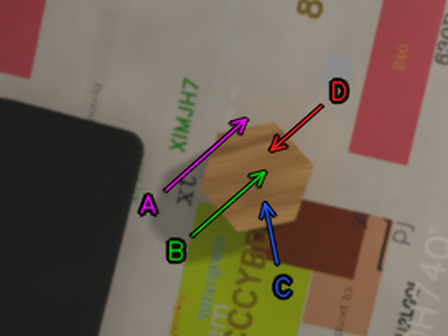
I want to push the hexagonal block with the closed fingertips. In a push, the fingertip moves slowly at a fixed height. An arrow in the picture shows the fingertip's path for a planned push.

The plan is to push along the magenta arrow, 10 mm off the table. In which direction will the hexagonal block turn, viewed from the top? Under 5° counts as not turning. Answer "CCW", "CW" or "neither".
CW
